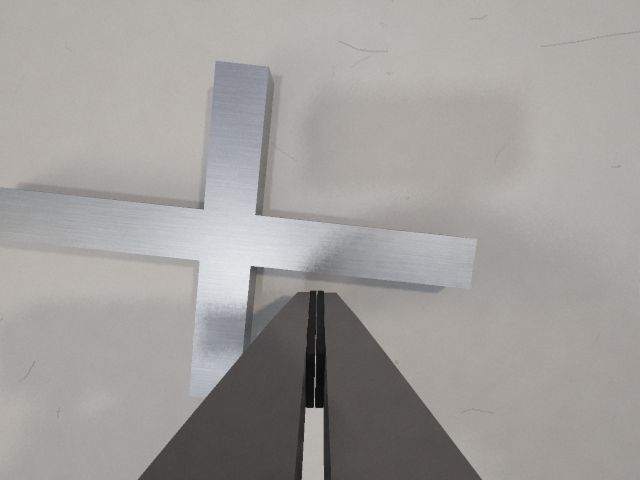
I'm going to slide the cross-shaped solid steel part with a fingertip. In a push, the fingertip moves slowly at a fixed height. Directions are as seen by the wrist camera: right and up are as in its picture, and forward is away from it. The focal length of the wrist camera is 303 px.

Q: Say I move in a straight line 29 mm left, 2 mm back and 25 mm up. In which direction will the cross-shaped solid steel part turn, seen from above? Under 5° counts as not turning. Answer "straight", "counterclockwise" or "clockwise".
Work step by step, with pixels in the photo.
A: The push goes from [316, 312] to [228, 239].
In the photo, it goes mostly left.
The center of mass is at [232, 236].
The push's line passes through the center of mass.
Pushing left, through the center of mass, slides it with almost no turn.
Answer: straight
